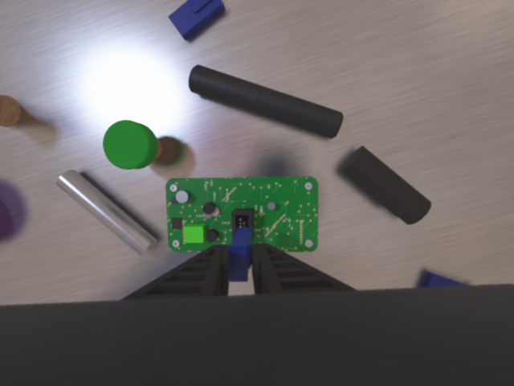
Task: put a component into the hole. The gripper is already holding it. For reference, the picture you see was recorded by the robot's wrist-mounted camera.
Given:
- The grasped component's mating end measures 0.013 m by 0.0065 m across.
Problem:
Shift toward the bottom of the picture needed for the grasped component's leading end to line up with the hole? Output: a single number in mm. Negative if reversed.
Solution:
-2.0

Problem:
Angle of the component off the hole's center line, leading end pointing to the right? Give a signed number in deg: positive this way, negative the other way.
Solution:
-1

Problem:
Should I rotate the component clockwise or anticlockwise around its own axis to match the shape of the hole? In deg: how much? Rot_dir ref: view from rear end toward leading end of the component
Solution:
0 deg

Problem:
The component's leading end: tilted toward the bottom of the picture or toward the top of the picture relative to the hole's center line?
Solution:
Up

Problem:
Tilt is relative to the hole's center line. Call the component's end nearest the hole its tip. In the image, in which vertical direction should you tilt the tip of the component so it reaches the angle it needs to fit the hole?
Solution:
Down

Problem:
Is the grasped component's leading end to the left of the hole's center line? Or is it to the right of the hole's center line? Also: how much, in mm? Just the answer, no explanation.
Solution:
3.9 mm right

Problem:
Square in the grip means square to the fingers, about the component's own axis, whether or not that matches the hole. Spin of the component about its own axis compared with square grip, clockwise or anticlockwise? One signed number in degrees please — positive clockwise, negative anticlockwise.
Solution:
-1
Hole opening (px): (241,227)
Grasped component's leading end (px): (245,240)
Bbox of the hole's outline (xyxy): [235, 215, 248, 239]
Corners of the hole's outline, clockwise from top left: (235,215), (248,215), (248,239), (235,239)
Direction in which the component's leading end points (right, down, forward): [0.05, -0.16, 0.99]

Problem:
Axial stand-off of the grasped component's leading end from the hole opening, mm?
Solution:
Hard to tell from nearly end-on: roughly 10 to 28 mm. A look from the side would settle it.
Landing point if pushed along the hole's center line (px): (249,231)
